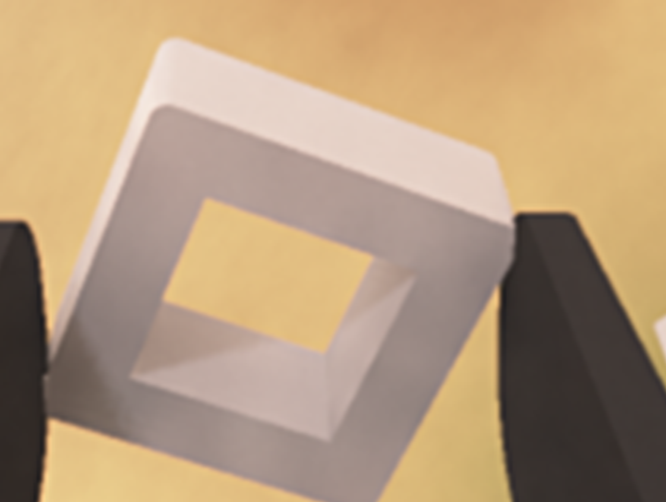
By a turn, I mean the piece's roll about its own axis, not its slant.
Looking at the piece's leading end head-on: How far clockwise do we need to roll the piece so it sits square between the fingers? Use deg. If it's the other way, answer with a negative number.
+22.6
